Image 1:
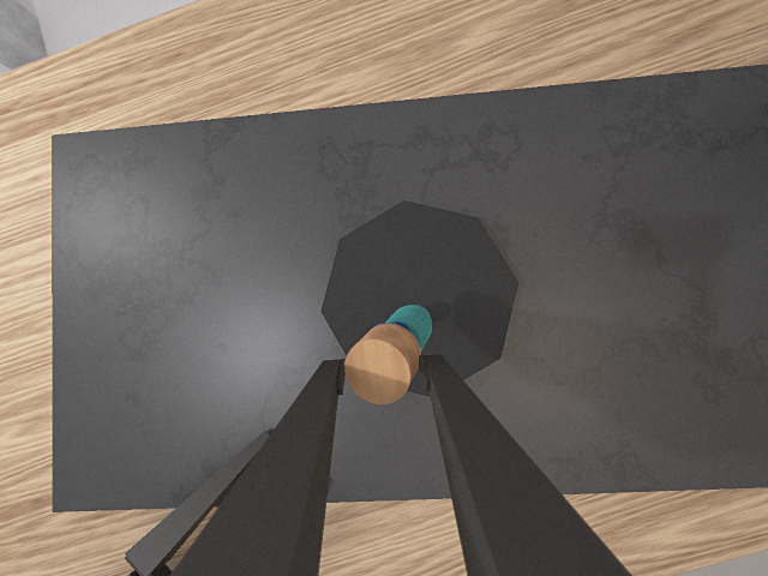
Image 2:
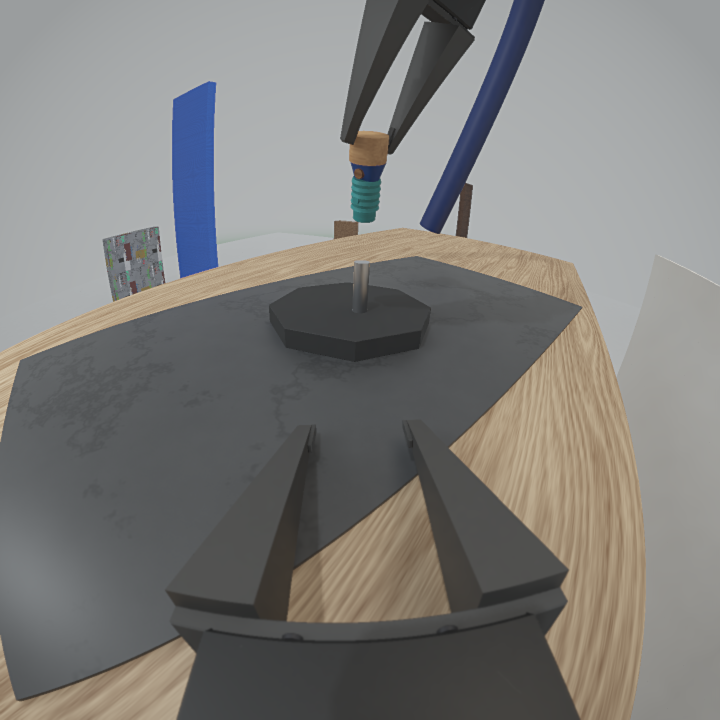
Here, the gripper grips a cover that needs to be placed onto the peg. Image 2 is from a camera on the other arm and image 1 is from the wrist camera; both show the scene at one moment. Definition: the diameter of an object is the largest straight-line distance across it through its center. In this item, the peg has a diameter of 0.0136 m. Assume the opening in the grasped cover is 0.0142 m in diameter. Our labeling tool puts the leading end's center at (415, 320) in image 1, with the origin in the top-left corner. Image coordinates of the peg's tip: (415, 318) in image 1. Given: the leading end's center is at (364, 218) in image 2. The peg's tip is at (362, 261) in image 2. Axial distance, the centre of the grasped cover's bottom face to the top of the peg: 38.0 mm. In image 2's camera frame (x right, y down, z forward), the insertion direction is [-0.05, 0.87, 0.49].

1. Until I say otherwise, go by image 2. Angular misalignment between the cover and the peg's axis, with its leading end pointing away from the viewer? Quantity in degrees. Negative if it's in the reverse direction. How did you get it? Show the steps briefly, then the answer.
If it were straight, the cover would be seen about 85° from end-on
It's seen about 64° from end-on
Its rear end leans 85 - 64 = 21° toward the viewer, so its leading end points away from the viewer
=> 21

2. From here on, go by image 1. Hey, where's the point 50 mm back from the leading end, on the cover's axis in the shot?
(391, 352)

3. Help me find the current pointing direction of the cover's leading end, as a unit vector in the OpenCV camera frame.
[0.29, -0.20, 0.93]

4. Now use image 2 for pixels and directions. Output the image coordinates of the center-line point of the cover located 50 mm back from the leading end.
(367, 161)

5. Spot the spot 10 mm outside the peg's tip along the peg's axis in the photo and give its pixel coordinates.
(362, 250)

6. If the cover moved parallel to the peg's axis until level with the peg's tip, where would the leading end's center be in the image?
(361, 261)

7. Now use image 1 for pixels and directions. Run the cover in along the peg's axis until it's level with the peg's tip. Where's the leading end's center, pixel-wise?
(414, 319)
